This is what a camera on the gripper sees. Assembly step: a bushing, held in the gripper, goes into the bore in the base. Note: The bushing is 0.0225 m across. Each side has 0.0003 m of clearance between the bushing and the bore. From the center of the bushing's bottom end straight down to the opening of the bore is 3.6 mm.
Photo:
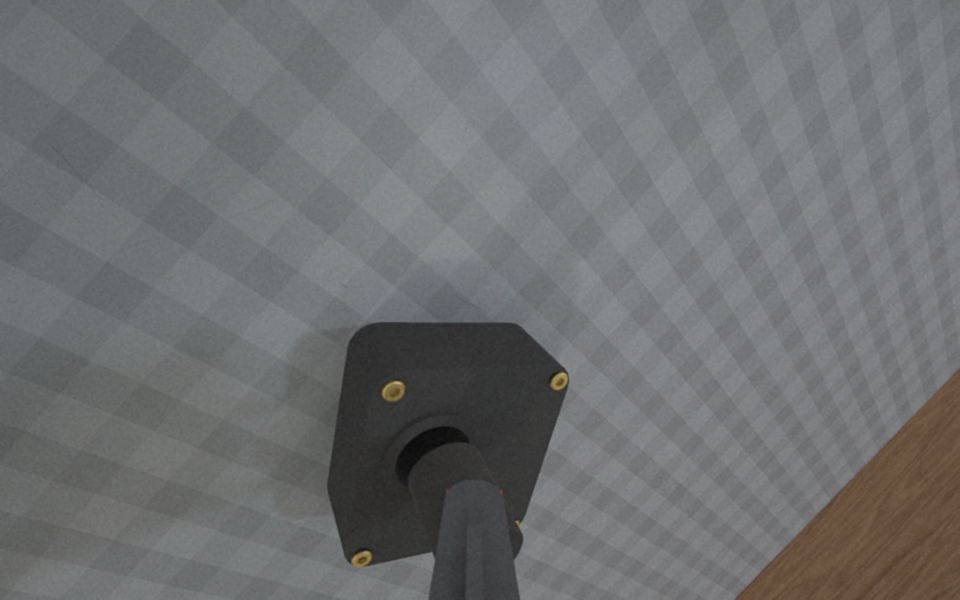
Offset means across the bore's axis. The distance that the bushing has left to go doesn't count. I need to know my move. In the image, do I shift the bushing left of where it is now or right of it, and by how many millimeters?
Left of it, 1 mm

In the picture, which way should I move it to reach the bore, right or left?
left

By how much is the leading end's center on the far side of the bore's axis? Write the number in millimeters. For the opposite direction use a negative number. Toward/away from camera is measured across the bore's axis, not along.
+3

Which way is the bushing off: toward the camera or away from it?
Away from the camera, 3 mm.

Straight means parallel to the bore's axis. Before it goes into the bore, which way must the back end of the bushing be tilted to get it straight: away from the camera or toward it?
The back end must be tilted 4° toward the camera.

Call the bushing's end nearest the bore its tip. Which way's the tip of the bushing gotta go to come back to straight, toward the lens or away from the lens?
Away

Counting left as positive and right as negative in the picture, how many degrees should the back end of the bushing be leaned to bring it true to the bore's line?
-4°
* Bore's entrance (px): (433, 458)
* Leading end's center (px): (445, 471)
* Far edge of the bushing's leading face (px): (456, 491)
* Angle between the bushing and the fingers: 25 degrees
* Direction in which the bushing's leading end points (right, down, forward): [-0.38, -0.51, 0.77]
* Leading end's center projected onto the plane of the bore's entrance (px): (440, 463)
